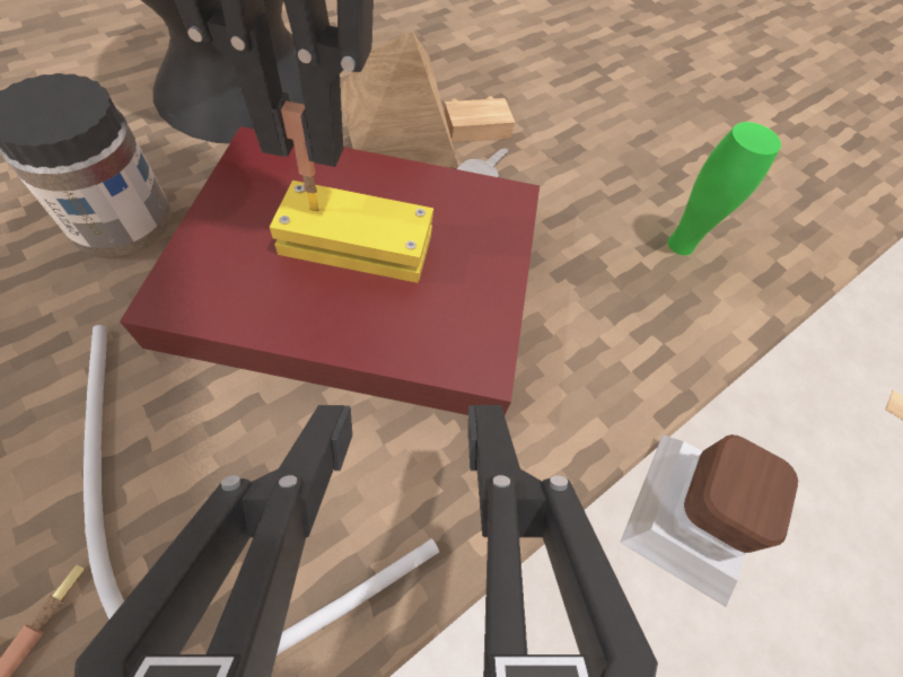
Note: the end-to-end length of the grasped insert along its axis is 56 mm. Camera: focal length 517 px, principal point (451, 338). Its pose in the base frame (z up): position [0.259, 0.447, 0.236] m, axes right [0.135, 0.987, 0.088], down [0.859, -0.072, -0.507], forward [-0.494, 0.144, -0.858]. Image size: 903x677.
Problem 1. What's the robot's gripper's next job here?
It's lined up and straight, so push it straight in.
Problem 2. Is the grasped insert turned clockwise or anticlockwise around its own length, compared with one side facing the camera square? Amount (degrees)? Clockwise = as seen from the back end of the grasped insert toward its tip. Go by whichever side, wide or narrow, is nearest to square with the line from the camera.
Can't tell exactly from this view: probably between 63° clockwise and 20° clockwise. I'd look again from closer, or from another side.
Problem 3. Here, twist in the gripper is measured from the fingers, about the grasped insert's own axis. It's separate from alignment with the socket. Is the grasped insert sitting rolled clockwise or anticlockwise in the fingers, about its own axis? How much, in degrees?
Unclear from this view: probably between 27° clockwise and 16° anticlockwise. A closer look or another angle would help.
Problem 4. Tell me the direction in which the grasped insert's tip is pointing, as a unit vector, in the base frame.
[0.00, 0.00, -1.00]
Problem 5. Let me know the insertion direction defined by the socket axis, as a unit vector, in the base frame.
[0.00, 0.00, -1.00]
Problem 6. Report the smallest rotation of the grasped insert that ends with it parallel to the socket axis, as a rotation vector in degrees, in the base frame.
[0, 0, 0]
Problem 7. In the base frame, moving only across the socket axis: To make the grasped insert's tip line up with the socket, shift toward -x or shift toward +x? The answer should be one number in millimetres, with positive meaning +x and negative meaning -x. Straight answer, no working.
0.0
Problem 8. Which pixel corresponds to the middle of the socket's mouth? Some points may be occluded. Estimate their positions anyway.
(314, 209)
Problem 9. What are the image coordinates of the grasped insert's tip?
(314, 209)
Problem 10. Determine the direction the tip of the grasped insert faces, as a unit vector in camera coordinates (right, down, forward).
[-0.09, 0.51, 0.86]
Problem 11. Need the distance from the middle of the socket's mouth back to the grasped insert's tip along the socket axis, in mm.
0.2 mm
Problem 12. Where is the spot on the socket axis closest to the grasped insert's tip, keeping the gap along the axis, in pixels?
(314, 209)
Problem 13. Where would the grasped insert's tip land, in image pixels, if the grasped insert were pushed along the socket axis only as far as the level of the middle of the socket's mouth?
(314, 209)
